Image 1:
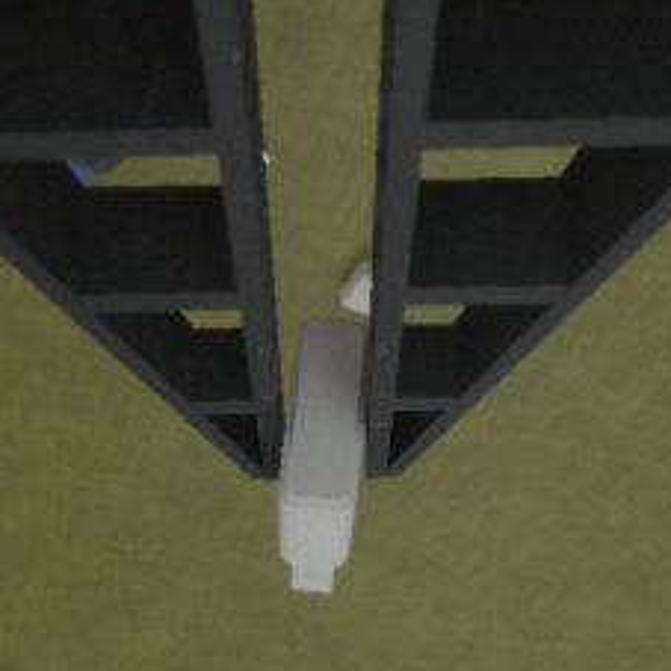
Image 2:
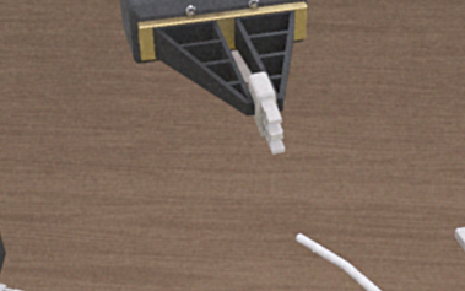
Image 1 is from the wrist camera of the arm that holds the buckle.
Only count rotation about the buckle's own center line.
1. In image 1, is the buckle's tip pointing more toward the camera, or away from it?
away

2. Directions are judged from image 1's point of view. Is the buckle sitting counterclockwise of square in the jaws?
no

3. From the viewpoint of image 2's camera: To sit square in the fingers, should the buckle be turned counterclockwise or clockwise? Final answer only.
clockwise

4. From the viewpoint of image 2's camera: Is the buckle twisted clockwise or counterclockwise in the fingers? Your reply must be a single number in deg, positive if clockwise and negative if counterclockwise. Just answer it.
-6

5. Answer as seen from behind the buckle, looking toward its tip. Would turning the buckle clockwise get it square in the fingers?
no
